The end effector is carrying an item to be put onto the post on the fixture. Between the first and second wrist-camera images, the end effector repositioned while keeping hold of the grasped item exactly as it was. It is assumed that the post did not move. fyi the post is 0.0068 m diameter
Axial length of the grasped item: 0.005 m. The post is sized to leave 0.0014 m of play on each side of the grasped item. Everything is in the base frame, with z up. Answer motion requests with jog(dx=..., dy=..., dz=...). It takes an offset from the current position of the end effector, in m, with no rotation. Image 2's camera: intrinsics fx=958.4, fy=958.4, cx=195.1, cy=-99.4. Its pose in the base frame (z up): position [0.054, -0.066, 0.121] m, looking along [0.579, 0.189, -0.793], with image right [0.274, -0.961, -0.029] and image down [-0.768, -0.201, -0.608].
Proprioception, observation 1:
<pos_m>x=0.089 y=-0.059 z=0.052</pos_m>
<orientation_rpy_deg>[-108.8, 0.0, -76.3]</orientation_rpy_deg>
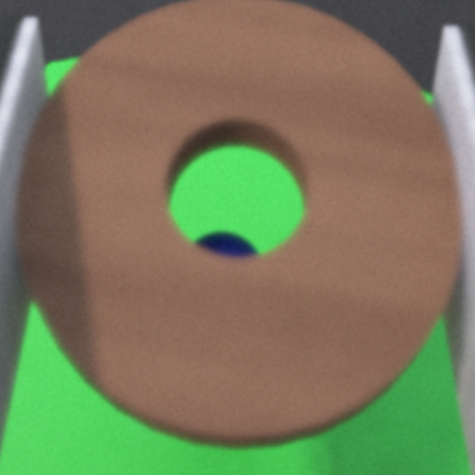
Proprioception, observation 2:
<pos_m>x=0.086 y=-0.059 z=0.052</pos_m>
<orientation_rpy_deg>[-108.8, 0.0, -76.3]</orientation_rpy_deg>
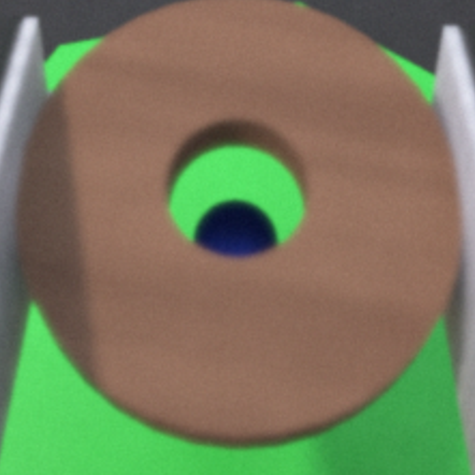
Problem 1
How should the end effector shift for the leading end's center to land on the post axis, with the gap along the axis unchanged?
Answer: jog(dx=0.001, dy=0.000, dz=0.000)

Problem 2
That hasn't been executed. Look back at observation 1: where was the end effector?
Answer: x=0.089 y=-0.059 z=0.052
